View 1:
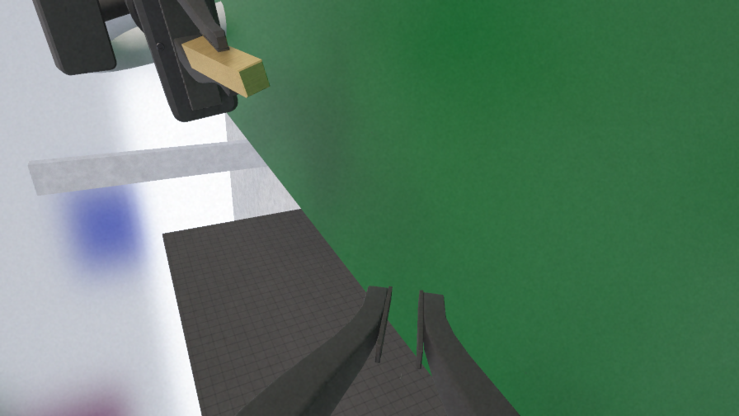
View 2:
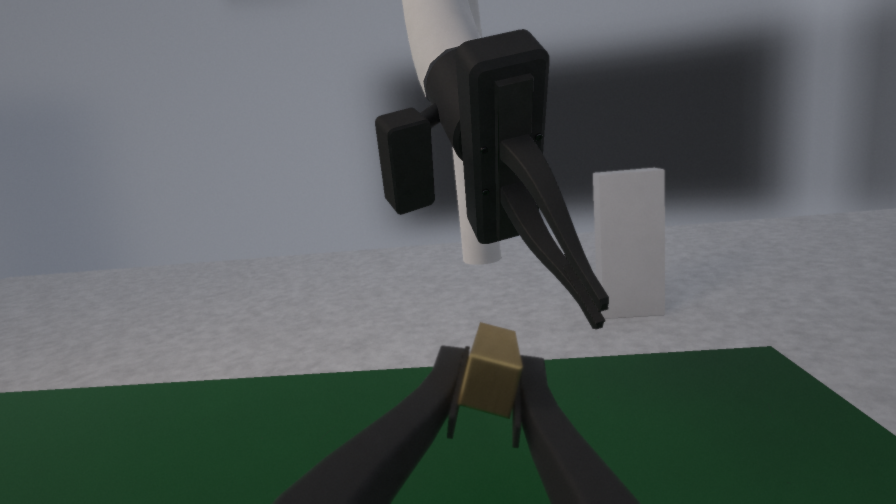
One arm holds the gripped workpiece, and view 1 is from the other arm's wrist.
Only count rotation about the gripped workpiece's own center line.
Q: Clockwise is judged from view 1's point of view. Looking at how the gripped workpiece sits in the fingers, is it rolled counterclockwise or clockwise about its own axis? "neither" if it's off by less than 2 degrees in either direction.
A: counterclockwise

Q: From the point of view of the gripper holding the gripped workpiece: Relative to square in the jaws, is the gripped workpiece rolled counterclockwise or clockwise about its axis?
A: clockwise

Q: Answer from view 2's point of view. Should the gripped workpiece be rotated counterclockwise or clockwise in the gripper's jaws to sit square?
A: counterclockwise
